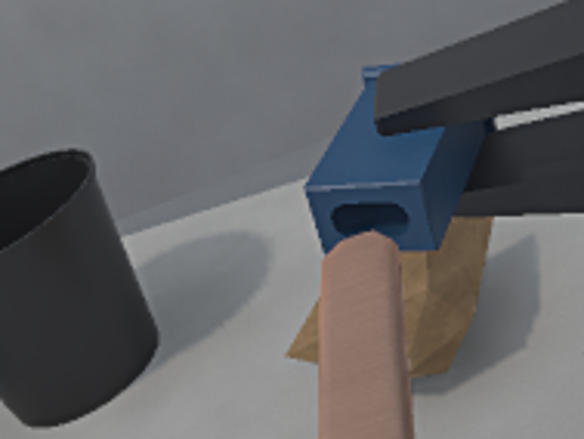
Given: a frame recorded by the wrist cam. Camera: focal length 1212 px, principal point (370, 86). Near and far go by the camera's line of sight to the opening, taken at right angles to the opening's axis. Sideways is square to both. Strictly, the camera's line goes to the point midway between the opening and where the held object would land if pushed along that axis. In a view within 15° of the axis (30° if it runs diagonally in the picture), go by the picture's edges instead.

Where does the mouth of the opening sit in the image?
(370, 220)

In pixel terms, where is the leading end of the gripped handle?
(359, 244)

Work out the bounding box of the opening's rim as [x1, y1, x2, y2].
[331, 201, 409, 238]

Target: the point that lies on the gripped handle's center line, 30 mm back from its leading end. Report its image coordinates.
(363, 381)

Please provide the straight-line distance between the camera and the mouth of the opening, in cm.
18.6 cm

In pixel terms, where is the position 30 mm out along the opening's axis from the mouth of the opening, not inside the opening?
(306, 347)

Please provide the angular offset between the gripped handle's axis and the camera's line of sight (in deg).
34 degrees

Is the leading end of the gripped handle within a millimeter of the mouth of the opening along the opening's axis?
no

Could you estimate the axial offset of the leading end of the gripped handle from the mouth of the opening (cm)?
0.90 cm

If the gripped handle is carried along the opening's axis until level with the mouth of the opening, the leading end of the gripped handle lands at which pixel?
(376, 210)

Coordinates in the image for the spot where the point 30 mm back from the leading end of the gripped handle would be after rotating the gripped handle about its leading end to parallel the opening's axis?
(290, 382)

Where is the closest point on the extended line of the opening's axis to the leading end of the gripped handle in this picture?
(352, 254)

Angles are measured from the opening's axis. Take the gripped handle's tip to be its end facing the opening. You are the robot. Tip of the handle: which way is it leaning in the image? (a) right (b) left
b

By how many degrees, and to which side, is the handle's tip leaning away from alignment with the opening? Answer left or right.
16 degrees, left

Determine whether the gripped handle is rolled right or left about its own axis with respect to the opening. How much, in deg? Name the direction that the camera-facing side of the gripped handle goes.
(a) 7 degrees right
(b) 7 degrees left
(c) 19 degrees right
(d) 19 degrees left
b

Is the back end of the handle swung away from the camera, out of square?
No

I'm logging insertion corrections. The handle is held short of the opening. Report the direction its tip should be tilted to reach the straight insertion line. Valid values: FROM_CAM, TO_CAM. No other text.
TO_CAM

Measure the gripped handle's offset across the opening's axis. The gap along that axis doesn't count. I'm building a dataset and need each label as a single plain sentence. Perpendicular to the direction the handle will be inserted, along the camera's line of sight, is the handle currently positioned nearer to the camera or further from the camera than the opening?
It is positioned nearer to the camera.

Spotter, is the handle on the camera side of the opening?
Yes
